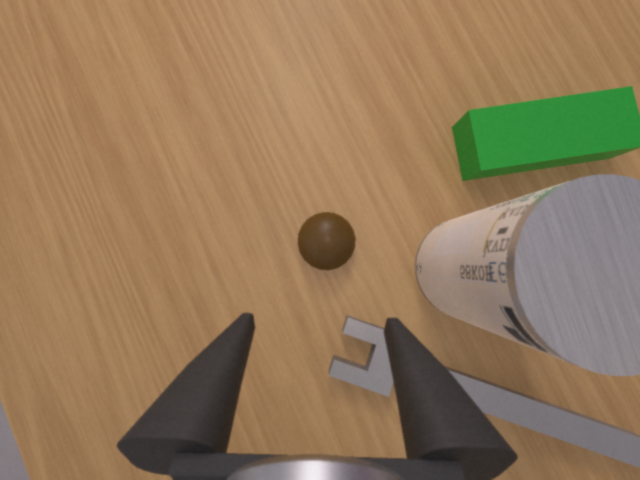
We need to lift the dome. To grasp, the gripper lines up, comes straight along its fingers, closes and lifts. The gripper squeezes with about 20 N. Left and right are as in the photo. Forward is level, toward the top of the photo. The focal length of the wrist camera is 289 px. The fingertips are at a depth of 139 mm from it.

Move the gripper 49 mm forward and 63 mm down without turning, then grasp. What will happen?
It's held firmly, and lifts cleanly.

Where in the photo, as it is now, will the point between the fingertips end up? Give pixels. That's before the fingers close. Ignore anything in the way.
[319, 235]
